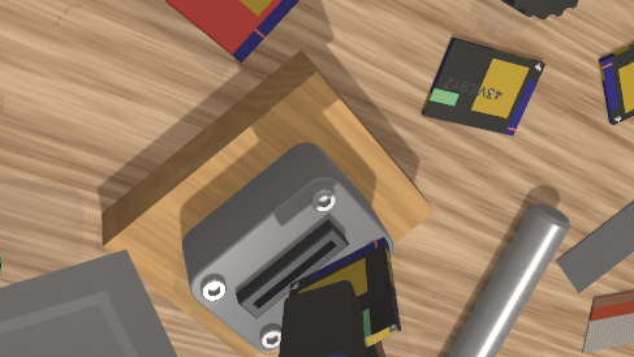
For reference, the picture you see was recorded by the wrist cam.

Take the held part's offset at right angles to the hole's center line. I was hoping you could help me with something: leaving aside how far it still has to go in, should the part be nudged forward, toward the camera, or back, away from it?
back

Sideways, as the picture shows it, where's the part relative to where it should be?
Too far right

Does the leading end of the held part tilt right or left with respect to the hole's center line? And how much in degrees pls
13 deg right

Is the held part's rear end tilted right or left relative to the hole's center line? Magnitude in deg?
13 deg left

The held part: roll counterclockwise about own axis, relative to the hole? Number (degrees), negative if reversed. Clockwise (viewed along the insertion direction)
-7

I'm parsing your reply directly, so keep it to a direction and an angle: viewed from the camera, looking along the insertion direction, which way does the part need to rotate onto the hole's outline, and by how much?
counterclockwise 7°

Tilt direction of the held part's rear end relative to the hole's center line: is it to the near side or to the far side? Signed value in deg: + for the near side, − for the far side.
11

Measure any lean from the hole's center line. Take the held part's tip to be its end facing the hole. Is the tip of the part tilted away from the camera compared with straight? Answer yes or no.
yes
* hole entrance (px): (294, 274)
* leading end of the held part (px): (338, 263)
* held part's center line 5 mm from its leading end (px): (339, 275)
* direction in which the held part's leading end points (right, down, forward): [-0.01, -0.32, 0.95]
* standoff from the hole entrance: 12.4 mm
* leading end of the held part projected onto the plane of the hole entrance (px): (324, 232)
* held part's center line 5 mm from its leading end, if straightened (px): (345, 277)
